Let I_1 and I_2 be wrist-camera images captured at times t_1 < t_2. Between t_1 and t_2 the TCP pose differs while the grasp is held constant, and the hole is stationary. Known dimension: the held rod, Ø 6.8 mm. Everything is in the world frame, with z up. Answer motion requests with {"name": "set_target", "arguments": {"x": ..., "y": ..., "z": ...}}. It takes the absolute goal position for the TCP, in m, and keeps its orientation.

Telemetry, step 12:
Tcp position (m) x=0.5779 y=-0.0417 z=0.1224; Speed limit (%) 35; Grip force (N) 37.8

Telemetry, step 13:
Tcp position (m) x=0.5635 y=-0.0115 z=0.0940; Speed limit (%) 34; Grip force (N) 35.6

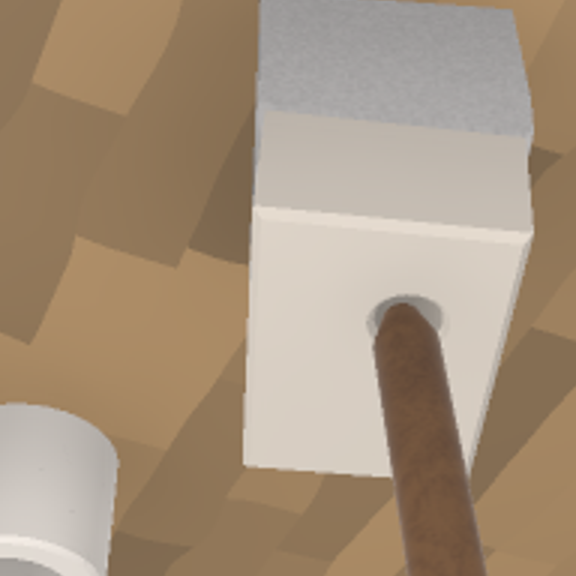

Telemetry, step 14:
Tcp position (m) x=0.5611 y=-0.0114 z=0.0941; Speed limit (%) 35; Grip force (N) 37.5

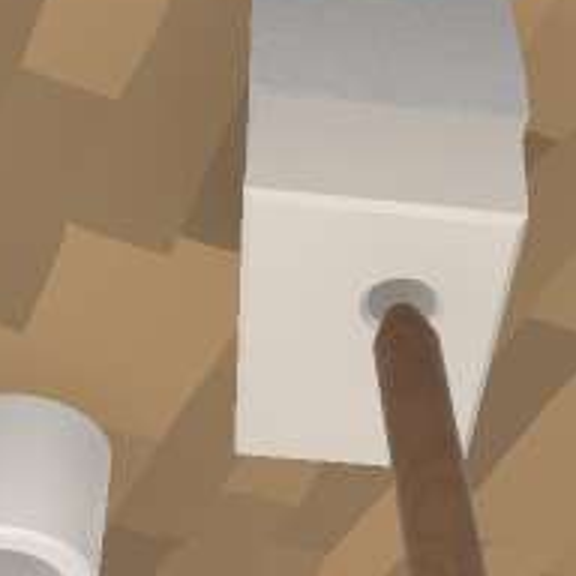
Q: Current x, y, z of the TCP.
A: x=0.5611 y=-0.0114 z=0.0941

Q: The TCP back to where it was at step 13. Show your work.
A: Now at x=0.5611 y=-0.0114 z=0.0941
Move by x=0.0024 y=-0.0001 z=-0.0001
x: 0.5611 + 0.0024 = 0.5635
y: -0.0114 - 0.0001 = -0.0115
z: 0.0941 - 0.0001 = 0.0940
Final answer: {"name": "set_target", "arguments": {"x": 0.5635, "y": -0.0115, "z": 0.0940}}

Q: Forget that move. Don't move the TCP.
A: {"name": "set_target", "arguments": {"x": 0.5611, "y": -0.0114, "z": 0.0941}}
